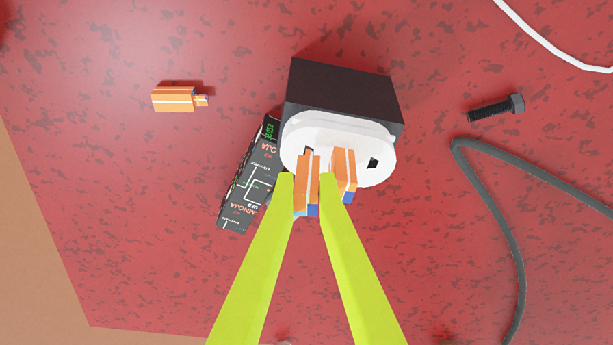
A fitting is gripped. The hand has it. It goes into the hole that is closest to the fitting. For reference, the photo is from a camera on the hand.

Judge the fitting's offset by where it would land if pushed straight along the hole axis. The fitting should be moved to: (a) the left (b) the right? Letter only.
a

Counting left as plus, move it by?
0.8 mm

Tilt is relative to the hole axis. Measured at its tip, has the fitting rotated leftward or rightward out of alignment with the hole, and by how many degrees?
Rightward, 2°

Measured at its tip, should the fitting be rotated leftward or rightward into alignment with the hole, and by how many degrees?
Leftward, 2°

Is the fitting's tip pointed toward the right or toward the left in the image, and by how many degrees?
Toward the right, 2°

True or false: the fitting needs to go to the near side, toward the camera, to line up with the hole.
False

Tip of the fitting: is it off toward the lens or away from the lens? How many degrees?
Toward the lens, 2°

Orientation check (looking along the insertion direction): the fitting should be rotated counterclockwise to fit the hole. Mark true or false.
False

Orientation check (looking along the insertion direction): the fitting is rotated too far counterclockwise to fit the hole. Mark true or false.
True
